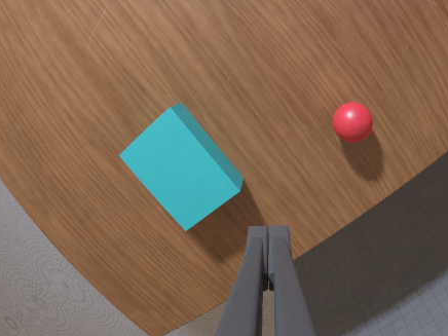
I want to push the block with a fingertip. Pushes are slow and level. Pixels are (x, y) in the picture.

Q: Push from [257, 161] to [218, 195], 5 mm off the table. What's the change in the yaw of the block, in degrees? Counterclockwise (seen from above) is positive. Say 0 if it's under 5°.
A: -32
